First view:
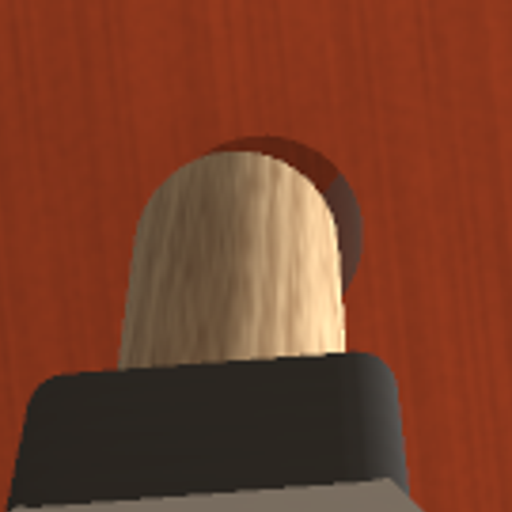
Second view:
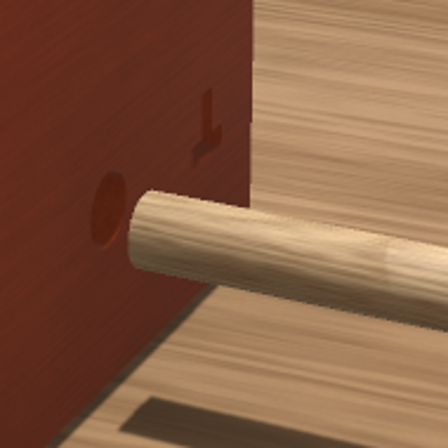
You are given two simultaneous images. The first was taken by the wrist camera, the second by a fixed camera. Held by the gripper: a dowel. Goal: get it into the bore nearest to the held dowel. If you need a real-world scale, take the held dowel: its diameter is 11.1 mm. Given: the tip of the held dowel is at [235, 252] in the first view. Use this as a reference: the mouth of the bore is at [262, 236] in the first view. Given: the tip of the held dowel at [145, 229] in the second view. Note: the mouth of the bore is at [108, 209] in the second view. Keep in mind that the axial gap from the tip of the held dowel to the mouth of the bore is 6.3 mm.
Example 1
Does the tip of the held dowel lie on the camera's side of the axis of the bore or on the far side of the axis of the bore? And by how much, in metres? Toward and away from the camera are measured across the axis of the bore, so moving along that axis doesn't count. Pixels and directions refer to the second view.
camera's side, 0.0006 m
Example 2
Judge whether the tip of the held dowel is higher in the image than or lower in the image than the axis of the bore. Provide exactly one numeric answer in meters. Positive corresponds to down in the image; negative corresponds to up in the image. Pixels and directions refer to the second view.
0.0017
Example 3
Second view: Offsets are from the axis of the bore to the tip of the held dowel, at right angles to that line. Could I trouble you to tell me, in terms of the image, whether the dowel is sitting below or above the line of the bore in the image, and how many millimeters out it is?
Below, 1.7 mm
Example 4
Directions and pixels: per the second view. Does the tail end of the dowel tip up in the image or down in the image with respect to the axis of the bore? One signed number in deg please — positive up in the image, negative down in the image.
0
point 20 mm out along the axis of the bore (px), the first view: [261, 366]
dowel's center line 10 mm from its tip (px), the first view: [234, 317]
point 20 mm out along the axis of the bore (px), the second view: [239, 235]
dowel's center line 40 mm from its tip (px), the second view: [417, 284]
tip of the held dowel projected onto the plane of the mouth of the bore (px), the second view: [104, 221]
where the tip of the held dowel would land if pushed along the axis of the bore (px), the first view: [237, 215]
